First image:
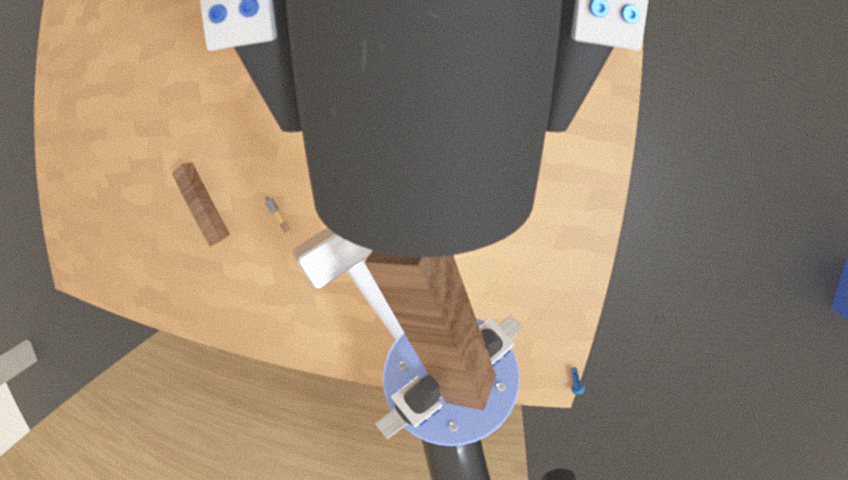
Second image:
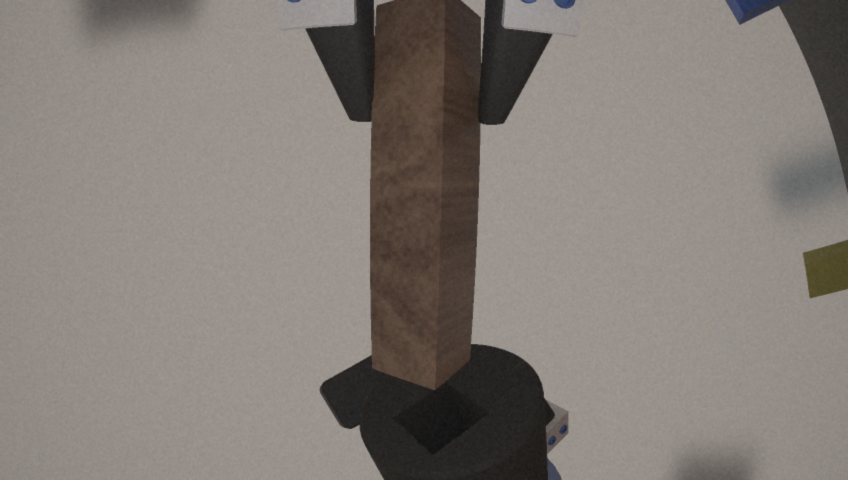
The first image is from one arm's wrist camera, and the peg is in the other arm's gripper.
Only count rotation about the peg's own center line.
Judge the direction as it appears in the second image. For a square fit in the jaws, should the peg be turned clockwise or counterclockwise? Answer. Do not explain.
counterclockwise
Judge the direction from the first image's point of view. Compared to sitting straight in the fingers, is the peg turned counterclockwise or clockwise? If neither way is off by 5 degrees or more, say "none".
counterclockwise
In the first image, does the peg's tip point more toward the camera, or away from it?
toward
